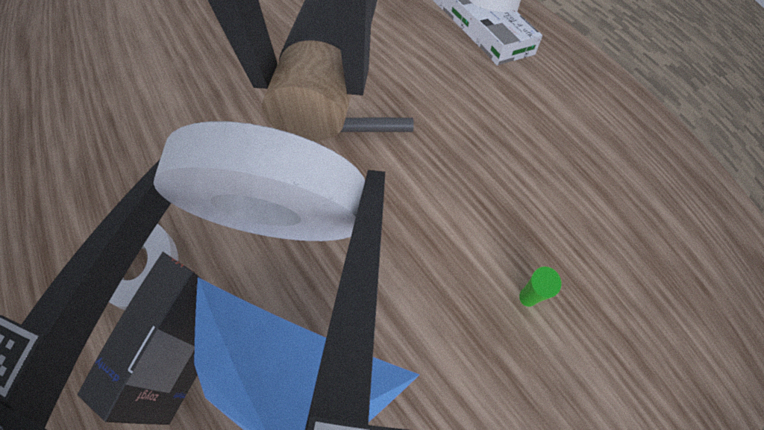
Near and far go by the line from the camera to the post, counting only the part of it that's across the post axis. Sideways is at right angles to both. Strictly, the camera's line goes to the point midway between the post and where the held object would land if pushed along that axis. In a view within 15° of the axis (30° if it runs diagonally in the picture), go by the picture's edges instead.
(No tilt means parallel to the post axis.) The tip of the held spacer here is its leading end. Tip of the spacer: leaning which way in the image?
Left

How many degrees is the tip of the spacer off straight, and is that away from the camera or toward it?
7.2°, toward the camera

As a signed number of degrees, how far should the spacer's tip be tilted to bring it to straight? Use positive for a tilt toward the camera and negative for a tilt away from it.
-7.2°

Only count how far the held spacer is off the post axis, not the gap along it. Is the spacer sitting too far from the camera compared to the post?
Yes

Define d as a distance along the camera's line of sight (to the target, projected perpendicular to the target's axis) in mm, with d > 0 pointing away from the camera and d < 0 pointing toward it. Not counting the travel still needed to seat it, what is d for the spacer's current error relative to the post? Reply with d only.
6.1

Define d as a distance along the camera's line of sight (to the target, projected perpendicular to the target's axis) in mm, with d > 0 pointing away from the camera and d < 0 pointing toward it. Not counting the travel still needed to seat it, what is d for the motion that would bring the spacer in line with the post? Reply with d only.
-6.1

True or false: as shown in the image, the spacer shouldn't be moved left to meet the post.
True
